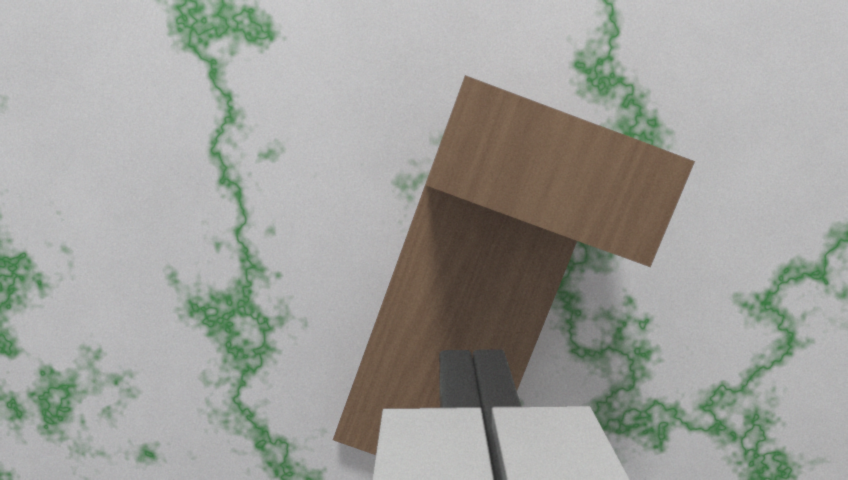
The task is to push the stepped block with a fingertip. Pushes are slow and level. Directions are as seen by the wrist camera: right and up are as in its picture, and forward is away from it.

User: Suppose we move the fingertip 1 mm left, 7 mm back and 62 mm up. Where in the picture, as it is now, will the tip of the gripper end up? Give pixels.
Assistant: (468, 130)

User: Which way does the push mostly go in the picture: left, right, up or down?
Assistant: up

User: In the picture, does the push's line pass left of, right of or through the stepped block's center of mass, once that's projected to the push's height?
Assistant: Left of it

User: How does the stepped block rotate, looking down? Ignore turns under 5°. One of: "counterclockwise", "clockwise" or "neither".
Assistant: clockwise

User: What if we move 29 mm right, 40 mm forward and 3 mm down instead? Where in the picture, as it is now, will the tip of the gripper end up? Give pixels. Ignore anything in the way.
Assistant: (549, 361)

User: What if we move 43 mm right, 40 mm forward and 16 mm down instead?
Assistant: (591, 399)
